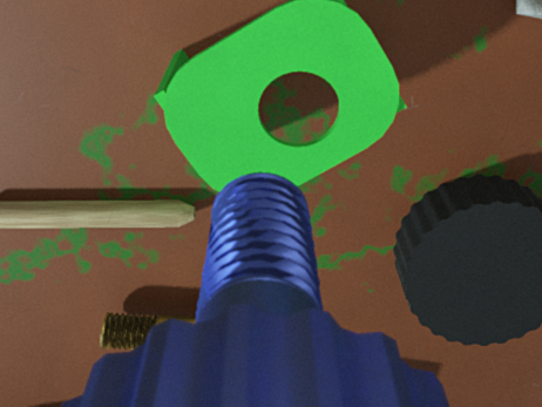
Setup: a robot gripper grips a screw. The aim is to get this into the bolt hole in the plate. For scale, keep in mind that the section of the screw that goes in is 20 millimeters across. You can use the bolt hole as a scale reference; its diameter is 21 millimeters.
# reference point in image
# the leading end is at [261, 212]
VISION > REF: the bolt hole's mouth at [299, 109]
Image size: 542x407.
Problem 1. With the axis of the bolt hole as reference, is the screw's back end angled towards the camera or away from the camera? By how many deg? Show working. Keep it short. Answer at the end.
Leading end at [261, 212]
30 mm back along its center line: [260, 324]
If it were straight, that would be at [259, 323]
The difference has a component of 0.0 px away from the camera
At about 5.26 px/mm, that's 0.0 / 5.26 = 0.0 mm
Its back end leans asin(0.0 / 30) = 0° that way
Answer: 0°

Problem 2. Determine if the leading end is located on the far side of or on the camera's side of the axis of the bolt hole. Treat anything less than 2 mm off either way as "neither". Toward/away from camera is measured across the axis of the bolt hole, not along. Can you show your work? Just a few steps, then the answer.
Leading end at [261, 212], bolt hole at [299, 109]
Gap along the axis ≈ 34.8 mm
Pushed straight in, it lands at [262, 136]
Its miss has a component of 24.0 px away from the camera
Scale that way ≈ 3.56 px/mm
Offset = 24.0 / 3.56 = 6.7 mm
Answer: far side
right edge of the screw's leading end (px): [305, 210]
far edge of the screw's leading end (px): [263, 250]
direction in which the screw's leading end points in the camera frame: [-0.03, -0.31, 0.95]
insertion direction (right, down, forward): [-0.03, -0.31, 0.95]
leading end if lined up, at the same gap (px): [308, 180]
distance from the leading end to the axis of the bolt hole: 11.9 mm
